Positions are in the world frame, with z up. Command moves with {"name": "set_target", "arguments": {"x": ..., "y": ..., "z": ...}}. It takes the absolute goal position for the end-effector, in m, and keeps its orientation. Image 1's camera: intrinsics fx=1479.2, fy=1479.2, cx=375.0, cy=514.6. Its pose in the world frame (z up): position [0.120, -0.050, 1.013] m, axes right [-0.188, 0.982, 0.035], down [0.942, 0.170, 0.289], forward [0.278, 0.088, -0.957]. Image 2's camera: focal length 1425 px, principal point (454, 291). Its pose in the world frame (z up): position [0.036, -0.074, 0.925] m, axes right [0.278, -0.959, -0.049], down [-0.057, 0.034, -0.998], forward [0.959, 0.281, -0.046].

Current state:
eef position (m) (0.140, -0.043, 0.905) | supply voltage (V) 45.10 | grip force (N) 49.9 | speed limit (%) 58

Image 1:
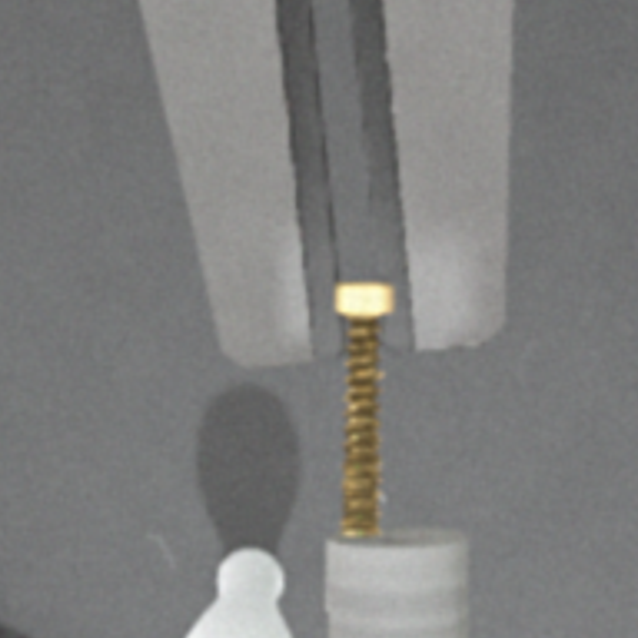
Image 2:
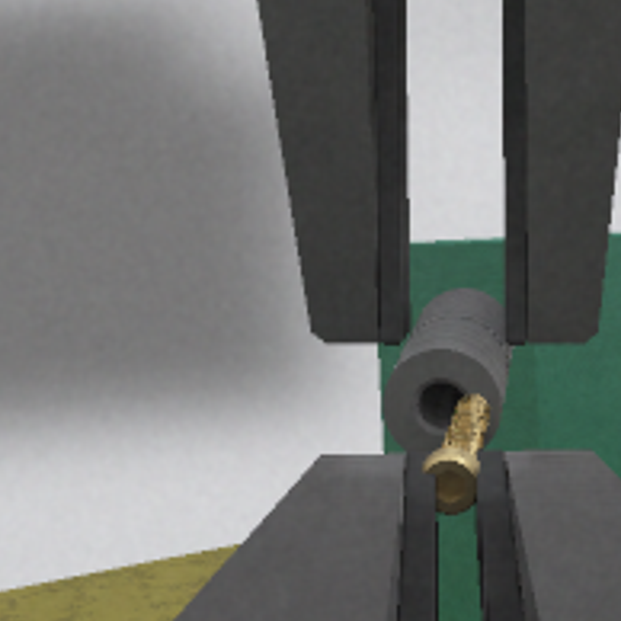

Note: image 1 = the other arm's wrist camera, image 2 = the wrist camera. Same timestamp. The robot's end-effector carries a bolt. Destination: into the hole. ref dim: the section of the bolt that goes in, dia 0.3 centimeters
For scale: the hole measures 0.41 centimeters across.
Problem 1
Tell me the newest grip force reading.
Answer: 49.9 N

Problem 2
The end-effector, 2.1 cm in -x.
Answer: {"name": "set_target", "arguments": {"x": 0.119, "y": -0.043, "z": 0.905}}
